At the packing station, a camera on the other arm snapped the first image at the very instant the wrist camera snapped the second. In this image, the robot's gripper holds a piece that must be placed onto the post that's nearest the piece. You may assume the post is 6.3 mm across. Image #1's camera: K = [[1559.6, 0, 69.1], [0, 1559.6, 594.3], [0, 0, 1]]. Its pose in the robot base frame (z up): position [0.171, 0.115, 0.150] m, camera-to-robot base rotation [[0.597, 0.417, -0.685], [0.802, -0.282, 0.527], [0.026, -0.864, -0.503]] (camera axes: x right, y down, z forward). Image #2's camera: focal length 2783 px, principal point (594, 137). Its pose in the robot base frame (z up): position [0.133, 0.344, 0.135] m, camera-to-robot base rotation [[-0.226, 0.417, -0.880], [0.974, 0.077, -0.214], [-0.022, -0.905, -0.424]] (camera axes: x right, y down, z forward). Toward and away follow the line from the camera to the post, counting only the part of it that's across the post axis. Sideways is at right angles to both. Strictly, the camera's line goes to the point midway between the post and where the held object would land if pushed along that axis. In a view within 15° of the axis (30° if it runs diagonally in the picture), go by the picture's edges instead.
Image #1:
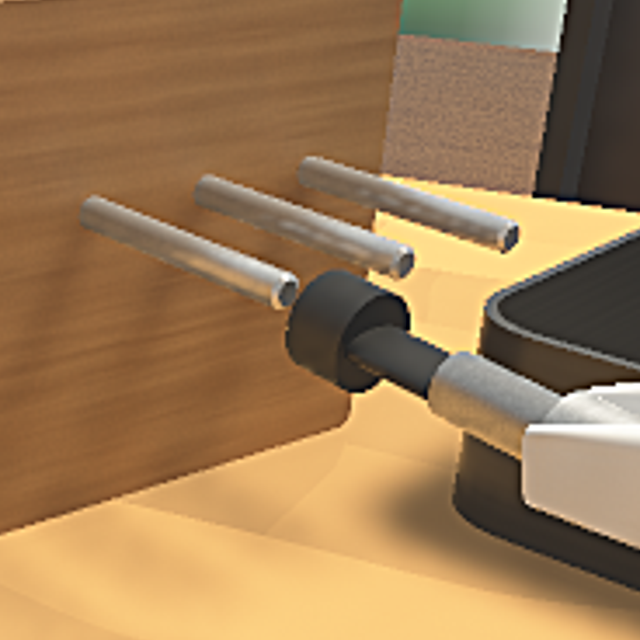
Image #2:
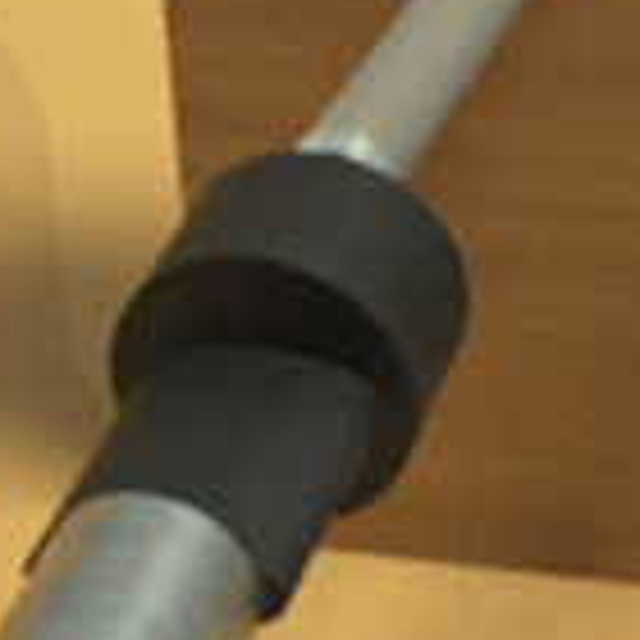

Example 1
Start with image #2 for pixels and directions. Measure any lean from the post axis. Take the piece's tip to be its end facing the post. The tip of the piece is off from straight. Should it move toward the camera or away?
away
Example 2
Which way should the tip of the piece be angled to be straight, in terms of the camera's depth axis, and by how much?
Away from the camera, 3°
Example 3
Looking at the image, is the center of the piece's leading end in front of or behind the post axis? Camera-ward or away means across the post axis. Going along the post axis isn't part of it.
Behind
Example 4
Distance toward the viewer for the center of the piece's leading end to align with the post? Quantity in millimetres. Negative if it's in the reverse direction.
1.3
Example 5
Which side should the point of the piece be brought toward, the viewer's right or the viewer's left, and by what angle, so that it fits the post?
The viewer's right, 3°
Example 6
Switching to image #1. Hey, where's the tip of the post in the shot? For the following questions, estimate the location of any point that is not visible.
(288, 293)
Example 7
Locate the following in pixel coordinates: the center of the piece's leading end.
(321, 318)
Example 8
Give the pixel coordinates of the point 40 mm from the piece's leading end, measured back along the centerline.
(513, 414)
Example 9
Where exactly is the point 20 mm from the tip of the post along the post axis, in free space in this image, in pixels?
(376, 329)
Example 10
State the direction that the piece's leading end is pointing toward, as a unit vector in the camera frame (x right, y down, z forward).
[-0.61, -0.47, 0.64]
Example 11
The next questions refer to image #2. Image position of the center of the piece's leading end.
(325, 279)
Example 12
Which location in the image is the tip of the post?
(337, 185)
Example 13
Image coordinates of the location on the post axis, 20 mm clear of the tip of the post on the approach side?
(218, 352)
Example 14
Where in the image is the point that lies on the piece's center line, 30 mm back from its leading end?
(140, 612)
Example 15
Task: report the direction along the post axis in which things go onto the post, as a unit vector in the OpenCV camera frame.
[0.23, -0.42, 0.88]
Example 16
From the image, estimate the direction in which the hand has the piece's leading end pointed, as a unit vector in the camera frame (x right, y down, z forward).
[0.21, -0.48, 0.85]
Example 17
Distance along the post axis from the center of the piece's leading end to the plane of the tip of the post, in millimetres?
6.9 mm
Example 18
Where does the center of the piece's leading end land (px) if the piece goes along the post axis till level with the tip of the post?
(361, 225)
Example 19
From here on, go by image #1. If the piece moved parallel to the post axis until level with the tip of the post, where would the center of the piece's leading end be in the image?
(292, 306)
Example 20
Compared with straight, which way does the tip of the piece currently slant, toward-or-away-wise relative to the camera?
Toward the camera
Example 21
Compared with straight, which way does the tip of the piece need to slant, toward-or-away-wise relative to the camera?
Away from the camera
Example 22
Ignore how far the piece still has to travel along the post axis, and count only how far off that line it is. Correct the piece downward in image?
No
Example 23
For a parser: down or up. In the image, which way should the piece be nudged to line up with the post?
up
